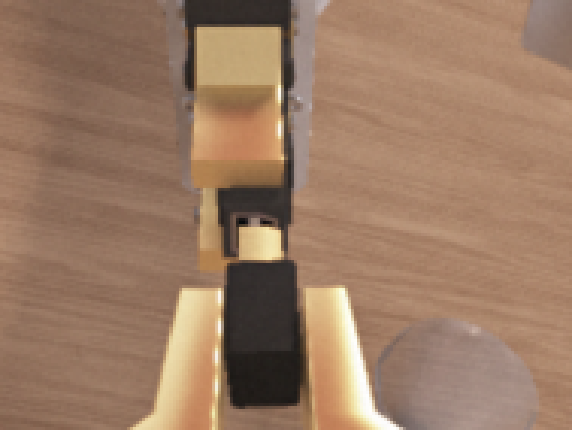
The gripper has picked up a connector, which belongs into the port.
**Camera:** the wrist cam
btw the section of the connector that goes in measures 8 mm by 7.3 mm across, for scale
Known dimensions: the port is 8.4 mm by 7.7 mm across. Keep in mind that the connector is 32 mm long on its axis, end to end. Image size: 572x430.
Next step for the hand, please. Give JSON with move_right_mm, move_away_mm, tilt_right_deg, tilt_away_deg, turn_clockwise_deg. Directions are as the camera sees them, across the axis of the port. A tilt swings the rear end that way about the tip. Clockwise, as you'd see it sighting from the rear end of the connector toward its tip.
{"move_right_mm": -1.3, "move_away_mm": 9.8, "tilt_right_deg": 0, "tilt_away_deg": 0, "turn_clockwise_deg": 3}
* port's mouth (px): [254, 233]
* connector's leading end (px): [261, 243]
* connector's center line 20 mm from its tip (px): [262, 322]
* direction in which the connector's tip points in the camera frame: [0.00, -0.70, 0.72]
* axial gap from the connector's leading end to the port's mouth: 15 mm
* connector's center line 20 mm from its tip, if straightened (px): [262, 322]
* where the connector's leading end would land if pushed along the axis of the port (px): [260, 193]
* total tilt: 0 degrees
